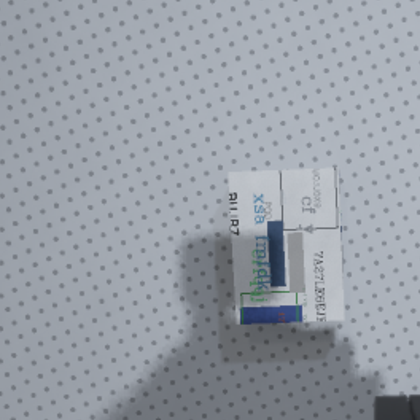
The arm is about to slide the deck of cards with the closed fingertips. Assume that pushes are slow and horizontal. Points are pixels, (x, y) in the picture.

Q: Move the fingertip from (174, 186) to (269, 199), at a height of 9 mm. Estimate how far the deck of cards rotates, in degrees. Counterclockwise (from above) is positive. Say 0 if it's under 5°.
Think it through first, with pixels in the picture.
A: In the picture, it goes mostly right.
The center of mass is at (289, 245).
The push's line passes above the center of mass.
Pushing right, above the center of mass, turns it clockwise.
Answer: -21
